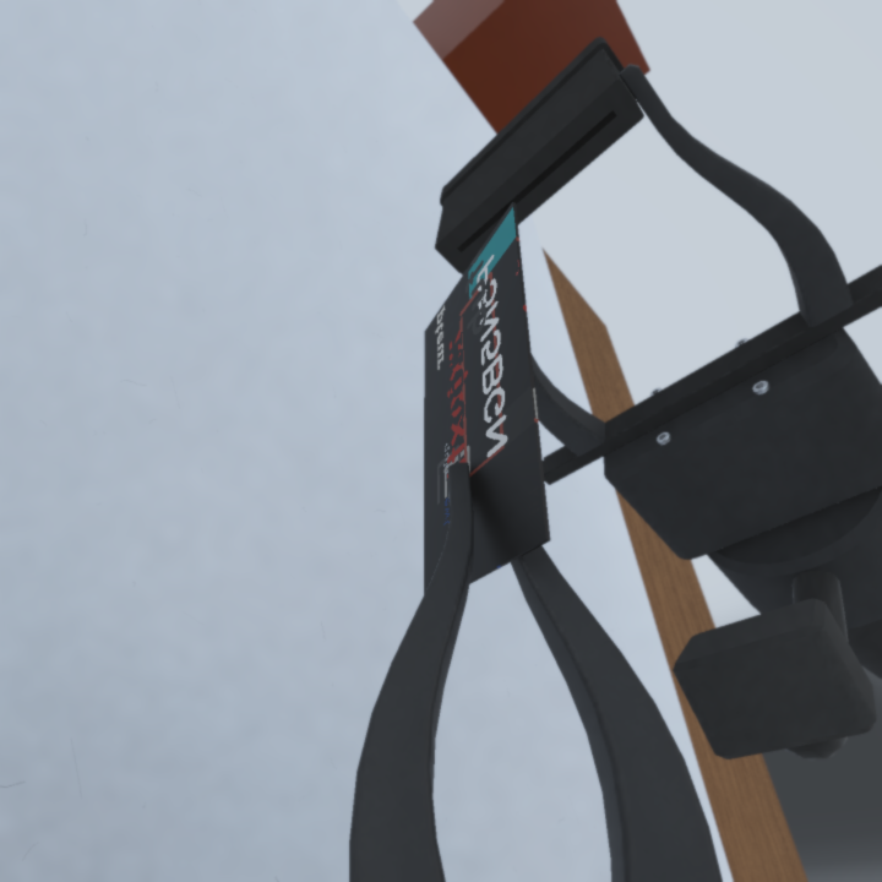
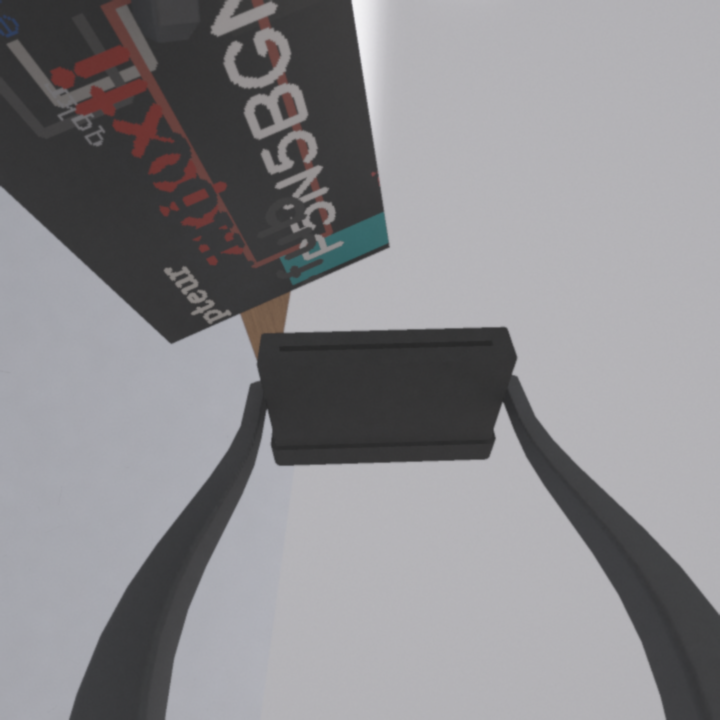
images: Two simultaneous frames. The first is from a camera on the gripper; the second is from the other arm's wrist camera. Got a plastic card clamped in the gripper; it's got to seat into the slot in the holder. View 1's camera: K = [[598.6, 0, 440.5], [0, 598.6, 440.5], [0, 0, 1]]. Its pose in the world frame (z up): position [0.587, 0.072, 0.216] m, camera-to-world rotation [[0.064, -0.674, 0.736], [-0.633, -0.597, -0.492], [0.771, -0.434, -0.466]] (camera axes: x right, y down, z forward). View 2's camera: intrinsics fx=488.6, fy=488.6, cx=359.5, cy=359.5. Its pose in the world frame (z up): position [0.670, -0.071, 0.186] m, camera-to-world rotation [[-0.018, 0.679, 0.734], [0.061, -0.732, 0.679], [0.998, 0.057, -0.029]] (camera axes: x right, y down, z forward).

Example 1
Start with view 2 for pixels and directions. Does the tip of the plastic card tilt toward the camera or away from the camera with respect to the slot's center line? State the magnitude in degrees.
away, 16°

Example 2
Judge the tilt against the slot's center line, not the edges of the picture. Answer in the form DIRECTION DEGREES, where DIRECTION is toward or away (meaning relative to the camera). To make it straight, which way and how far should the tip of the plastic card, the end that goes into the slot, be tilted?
toward 16

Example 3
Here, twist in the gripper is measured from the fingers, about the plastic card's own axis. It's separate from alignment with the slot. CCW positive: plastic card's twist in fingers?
-26°

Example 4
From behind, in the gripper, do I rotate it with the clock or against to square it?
against

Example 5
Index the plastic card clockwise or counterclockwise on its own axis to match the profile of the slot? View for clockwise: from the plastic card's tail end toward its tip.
clockwise

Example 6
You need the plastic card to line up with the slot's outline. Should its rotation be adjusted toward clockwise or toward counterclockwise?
It should be adjusted toward clockwise.

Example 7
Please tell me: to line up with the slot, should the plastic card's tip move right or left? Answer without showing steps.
right

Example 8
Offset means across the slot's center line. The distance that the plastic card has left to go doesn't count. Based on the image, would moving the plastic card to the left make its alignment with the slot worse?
Yes

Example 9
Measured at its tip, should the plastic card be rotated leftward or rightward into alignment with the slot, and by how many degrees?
Leftward, 9°

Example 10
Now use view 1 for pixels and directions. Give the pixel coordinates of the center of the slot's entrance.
[530, 187]

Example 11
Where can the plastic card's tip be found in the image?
[464, 275]

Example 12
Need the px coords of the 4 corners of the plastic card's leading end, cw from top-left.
[509, 205], [512, 206], [428, 329], [426, 328]

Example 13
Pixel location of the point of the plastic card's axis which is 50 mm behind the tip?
[470, 431]

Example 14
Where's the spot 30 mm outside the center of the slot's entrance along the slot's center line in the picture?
[533, 234]

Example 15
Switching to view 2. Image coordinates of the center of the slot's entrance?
[386, 346]

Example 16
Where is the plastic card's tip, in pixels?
[281, 294]

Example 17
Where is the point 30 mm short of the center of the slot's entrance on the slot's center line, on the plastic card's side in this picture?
[390, 246]

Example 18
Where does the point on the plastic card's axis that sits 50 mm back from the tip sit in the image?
[173, 92]

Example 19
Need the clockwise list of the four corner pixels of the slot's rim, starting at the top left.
[280, 346], [490, 340], [491, 345], [280, 351]

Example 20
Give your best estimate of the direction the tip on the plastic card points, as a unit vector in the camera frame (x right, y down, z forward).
[0.15, 0.43, 0.89]

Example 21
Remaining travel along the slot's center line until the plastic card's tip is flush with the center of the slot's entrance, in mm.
18 mm

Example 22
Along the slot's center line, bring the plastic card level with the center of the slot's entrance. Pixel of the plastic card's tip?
[290, 350]

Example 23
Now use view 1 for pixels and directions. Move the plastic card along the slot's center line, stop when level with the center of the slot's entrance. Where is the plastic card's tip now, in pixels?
[467, 245]

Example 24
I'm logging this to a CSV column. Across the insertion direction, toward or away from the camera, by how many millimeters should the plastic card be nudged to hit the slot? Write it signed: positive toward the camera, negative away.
17

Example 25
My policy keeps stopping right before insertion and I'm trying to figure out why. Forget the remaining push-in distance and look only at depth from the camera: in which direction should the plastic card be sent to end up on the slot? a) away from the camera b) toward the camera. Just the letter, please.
b
